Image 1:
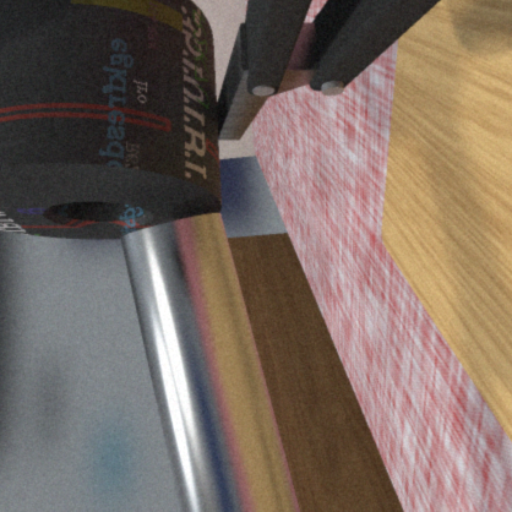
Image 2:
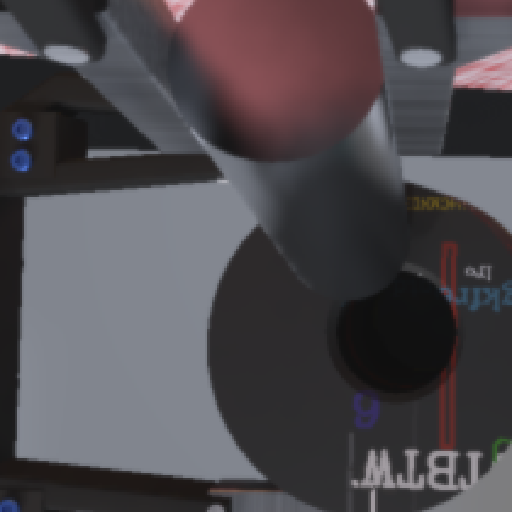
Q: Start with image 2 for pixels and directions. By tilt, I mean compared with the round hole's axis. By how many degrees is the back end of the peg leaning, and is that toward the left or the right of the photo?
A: 8.5°, toward the right.

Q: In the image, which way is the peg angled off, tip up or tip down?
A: Tip down

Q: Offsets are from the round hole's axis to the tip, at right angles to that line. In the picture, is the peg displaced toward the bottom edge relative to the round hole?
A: No

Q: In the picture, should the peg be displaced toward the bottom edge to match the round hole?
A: Yes

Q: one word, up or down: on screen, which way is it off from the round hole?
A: up

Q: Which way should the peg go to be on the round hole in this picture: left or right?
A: right

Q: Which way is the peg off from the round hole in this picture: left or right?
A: left

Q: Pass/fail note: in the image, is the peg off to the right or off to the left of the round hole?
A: Off to the left
